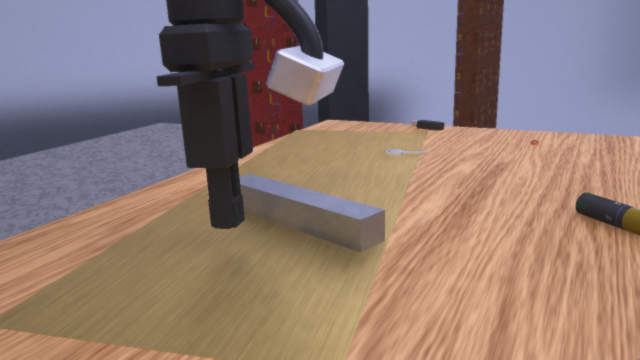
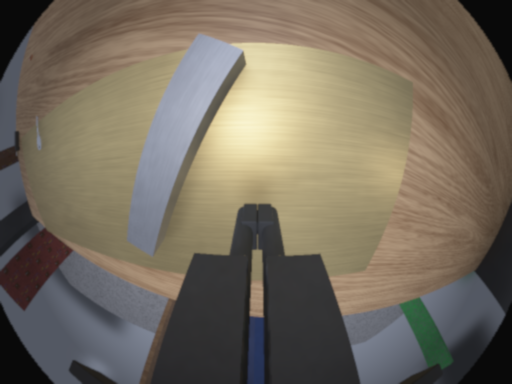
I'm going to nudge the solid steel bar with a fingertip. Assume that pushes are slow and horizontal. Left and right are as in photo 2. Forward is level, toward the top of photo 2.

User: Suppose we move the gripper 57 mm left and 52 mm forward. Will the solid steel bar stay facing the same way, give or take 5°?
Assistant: No
